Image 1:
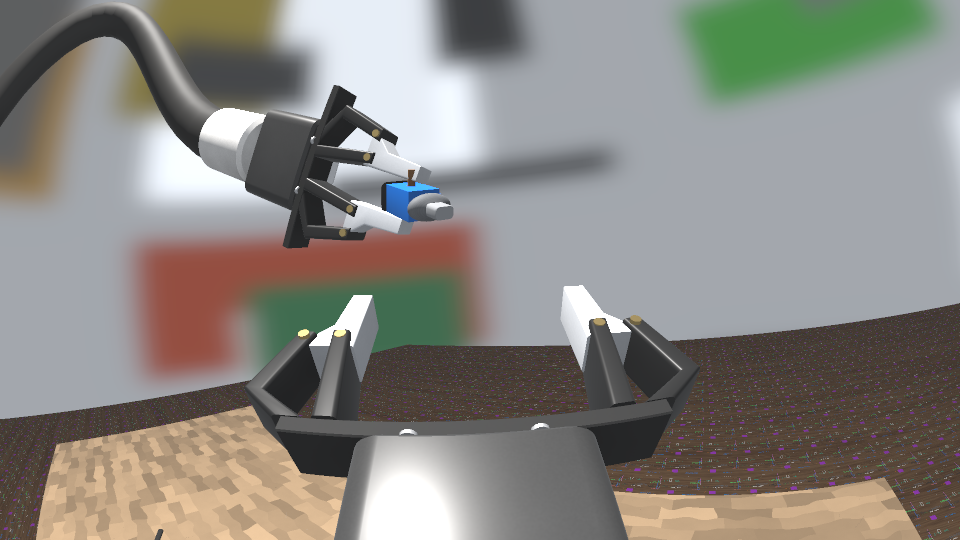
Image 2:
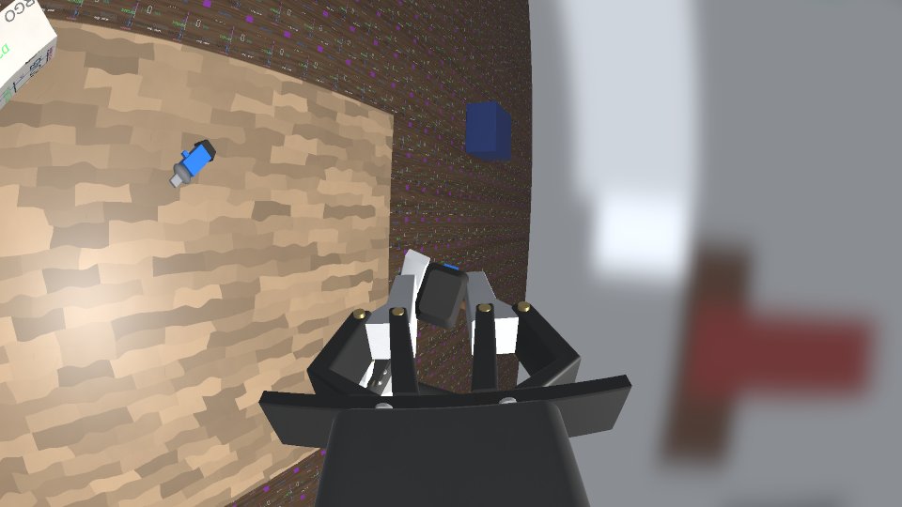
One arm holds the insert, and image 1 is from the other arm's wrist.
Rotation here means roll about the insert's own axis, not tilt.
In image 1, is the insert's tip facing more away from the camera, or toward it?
Toward
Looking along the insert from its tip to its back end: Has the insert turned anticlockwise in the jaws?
Yes
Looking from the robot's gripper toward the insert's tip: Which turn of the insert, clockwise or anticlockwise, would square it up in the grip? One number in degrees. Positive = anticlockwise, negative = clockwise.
20.7
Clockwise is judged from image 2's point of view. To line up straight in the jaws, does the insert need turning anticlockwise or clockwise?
Anticlockwise
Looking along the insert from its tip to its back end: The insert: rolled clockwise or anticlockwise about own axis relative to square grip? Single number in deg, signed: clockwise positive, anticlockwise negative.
-20.7
